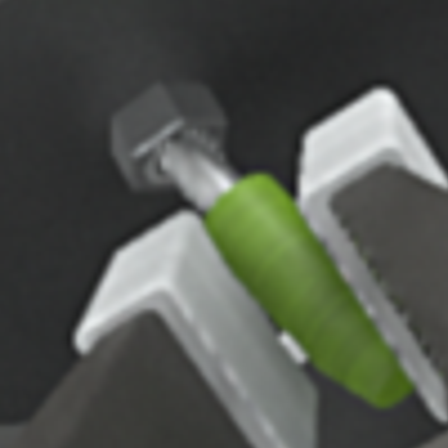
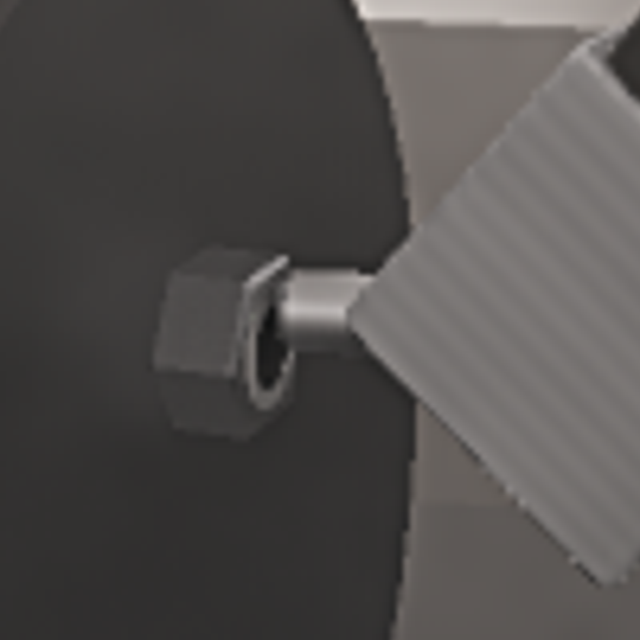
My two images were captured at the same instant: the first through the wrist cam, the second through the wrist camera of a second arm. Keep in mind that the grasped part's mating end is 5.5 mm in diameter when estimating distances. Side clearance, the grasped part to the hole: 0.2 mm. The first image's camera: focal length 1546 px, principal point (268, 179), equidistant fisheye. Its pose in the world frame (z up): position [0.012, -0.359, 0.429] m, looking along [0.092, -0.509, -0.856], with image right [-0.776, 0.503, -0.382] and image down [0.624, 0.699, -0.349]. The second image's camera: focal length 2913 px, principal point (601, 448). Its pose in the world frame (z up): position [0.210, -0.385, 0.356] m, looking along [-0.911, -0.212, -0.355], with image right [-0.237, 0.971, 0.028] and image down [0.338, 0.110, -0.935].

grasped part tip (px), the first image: (178, 148)
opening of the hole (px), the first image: (181, 157)
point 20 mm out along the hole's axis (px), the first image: (265, 301)
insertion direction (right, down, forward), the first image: [-0.45, -0.74, 0.50]
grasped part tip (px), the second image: (281, 310)
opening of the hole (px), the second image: (271, 347)
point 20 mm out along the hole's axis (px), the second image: (550, 384)
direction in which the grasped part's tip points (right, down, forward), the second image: [-0.99, -0.06, 0.09]
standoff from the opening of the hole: 0.5 mm
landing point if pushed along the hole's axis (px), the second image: (274, 309)
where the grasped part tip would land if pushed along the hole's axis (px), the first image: (176, 145)

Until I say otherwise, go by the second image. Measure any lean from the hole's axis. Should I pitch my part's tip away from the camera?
Yes.

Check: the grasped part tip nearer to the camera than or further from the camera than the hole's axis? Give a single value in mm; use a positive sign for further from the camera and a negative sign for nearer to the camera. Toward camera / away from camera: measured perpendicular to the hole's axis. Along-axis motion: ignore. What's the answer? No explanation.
-0.3

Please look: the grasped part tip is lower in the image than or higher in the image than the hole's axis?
higher
